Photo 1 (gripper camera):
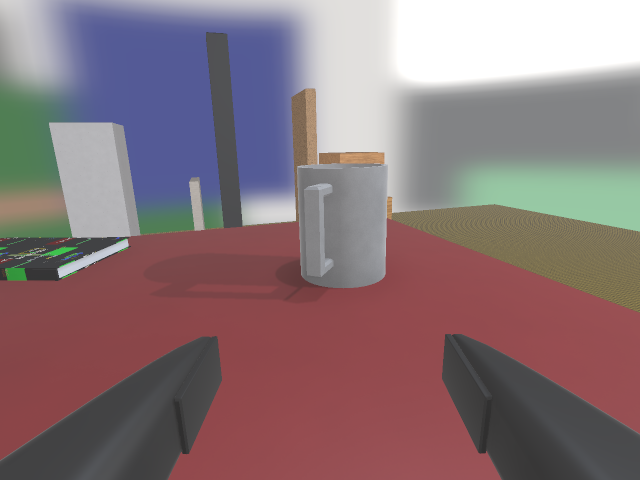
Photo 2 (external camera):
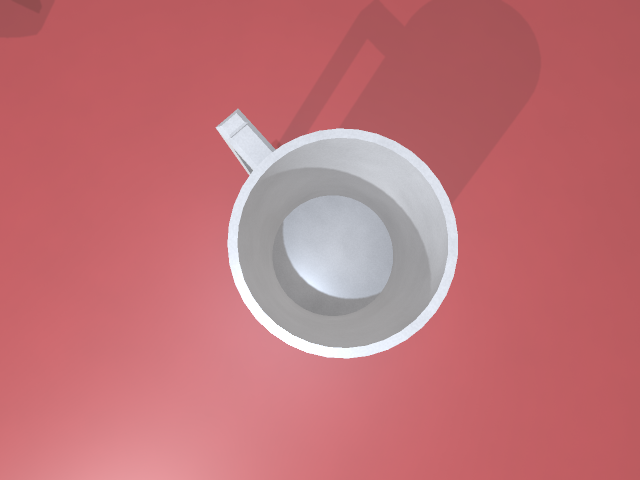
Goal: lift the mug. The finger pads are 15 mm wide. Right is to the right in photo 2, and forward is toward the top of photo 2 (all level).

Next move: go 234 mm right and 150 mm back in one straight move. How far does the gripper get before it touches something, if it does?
About 172 mm
